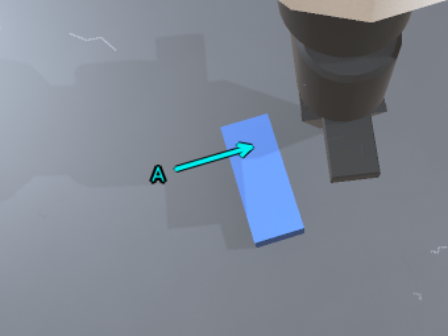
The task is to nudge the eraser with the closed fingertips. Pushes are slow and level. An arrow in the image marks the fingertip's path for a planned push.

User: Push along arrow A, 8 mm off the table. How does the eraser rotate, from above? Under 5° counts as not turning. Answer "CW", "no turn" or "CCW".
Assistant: CW
